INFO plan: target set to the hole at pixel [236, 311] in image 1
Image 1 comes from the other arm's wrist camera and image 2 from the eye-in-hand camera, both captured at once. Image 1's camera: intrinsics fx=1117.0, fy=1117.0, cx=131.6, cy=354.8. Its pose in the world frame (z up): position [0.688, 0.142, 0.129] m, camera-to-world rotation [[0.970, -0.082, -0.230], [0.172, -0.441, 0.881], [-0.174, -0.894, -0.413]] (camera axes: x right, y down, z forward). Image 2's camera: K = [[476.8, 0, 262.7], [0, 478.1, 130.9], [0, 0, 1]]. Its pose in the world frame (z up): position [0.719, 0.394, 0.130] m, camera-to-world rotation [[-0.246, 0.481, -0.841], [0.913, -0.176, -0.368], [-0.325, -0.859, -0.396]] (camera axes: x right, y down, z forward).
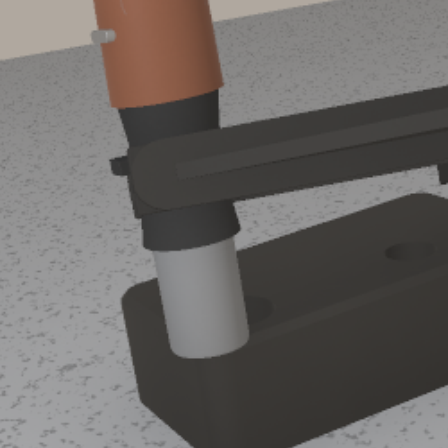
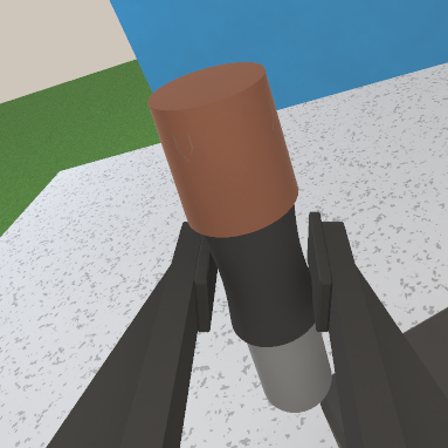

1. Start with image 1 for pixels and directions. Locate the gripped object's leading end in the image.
(210, 344)
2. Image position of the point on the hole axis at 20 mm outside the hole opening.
(224, 228)
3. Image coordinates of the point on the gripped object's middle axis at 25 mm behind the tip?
(190, 227)
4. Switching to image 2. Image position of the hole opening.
(397, 404)
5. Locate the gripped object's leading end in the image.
(297, 380)
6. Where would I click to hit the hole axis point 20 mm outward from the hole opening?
(375, 340)
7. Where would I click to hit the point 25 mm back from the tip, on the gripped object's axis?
(273, 302)
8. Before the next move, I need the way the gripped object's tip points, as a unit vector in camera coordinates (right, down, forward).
[0.24, 0.88, 0.40]
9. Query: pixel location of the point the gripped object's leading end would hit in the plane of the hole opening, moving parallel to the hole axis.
(301, 389)
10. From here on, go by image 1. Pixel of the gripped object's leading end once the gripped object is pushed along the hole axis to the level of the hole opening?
(212, 356)
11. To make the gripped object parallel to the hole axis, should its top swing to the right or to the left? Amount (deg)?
1 deg right
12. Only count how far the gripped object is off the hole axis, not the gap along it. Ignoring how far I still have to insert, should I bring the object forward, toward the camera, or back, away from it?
I should bring it back.
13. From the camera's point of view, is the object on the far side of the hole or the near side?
The near side
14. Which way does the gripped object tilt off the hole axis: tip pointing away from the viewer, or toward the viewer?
Toward
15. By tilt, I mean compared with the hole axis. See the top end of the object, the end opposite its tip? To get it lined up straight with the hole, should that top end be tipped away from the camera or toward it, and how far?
Toward the camera, 5 degrees.
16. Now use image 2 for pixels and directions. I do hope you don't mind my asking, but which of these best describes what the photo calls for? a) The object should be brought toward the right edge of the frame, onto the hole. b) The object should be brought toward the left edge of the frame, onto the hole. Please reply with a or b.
a
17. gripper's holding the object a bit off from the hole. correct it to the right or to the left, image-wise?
to the right
